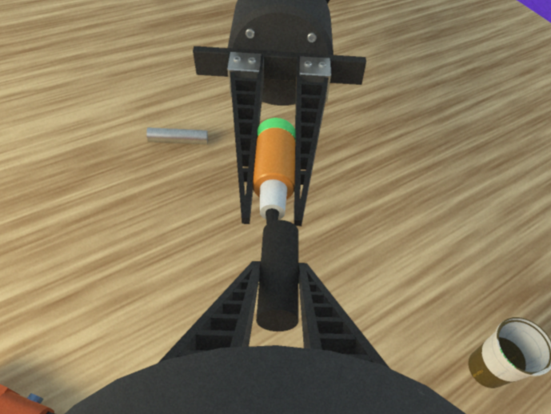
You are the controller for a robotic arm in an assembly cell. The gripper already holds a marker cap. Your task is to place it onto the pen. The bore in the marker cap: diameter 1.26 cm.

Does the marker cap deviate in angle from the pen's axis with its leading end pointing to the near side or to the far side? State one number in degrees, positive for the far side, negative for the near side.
5.4

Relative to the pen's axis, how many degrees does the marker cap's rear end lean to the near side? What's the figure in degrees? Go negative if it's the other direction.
5.4

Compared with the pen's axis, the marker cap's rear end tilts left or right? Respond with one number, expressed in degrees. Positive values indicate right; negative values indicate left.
-0.2
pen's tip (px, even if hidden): (271, 229)
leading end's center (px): (280, 231)
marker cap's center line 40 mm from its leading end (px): (277, 313)
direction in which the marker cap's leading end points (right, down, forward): [0.00, -0.77, 0.64]

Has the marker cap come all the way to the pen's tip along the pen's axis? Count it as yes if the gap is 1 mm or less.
yes
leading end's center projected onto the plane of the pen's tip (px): (280, 230)
